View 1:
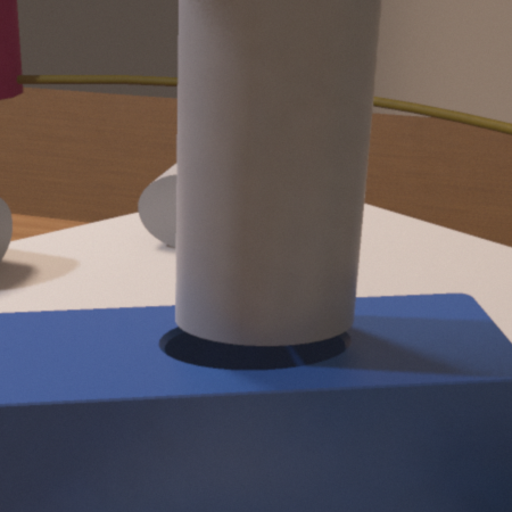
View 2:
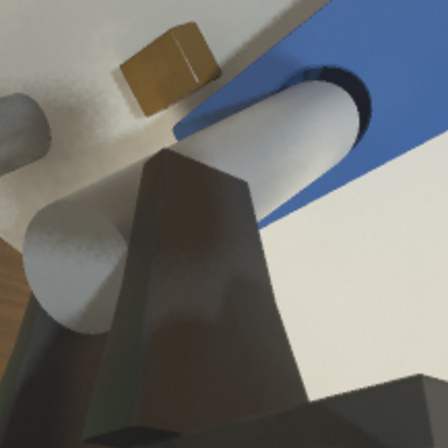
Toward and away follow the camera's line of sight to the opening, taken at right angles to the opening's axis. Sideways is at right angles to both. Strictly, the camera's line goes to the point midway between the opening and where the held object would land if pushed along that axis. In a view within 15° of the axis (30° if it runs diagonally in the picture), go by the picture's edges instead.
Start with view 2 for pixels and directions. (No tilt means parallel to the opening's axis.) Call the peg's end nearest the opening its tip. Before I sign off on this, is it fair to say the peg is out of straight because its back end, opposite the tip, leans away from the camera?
Yes
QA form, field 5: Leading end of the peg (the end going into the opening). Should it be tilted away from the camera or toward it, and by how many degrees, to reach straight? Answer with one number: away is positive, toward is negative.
2°
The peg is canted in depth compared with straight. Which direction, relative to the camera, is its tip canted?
Toward the camera
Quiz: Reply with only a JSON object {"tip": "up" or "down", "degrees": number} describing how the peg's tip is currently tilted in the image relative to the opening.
{"tip": "down", "degrees": 2}
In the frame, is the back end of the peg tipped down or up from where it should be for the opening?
up
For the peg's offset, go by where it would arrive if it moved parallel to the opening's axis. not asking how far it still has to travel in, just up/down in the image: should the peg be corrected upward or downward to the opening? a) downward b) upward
b
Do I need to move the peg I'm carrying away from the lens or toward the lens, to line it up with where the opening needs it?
I need to move it toward the lens.
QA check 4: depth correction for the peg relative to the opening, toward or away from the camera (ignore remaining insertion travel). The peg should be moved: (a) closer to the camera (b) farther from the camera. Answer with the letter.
a
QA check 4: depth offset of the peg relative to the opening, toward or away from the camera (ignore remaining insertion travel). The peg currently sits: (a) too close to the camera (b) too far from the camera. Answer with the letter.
b
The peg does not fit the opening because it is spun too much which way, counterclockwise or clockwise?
counterclockwise
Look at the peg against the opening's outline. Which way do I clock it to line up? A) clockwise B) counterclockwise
A
